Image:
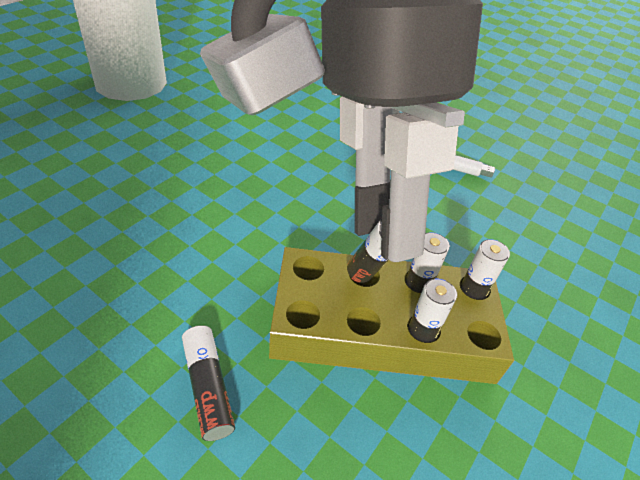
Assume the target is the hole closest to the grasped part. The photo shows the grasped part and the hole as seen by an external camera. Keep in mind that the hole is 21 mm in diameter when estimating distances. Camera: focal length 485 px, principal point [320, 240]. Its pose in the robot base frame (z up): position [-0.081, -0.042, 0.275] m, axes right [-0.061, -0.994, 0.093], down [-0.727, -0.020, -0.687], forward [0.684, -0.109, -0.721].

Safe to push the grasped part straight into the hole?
No. Tilt the grasped part's upper end 12° to the left and 19° away from the viewer, pivoting on its lower end. Move the grasped part 0.0033 m to the right and 0.0024 m away from the viewer. Then push it straight in.
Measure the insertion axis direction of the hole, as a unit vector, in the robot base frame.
[0.00, 0.00, -1.00]
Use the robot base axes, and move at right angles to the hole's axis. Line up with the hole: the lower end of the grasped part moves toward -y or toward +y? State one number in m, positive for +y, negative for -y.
-0.0039
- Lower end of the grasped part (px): [360, 269]
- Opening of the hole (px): [364, 274]
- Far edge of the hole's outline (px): [367, 263]
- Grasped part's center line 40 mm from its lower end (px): [379, 246]
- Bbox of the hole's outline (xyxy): [348, 262, 379, 287]
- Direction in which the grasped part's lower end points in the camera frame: [-0.21, 0.38, 0.90]
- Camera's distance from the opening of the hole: 32.5 cm
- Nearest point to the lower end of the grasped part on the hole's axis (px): [366, 267]
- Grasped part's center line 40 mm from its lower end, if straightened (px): [370, 225]
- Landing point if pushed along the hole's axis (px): [358, 276]
